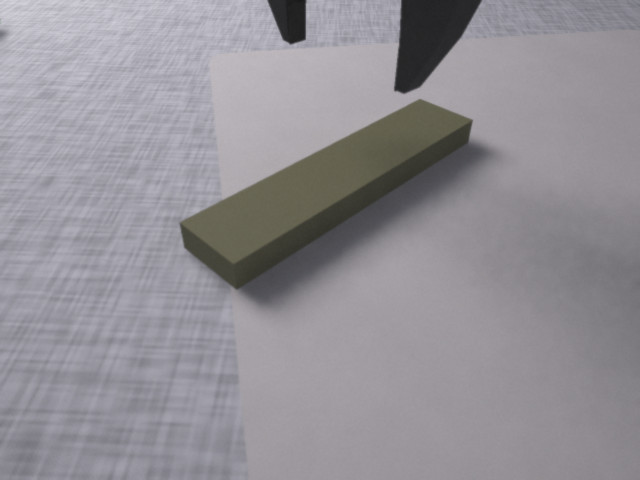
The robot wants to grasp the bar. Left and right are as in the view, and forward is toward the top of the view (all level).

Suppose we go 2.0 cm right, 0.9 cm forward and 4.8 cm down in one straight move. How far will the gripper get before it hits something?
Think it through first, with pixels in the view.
Path of the gripper's tip: (346, 63) to (376, 139)
Height above the table: 6.3 cm to 1.5 cm
Nothing is in the way.
Answer: All the way
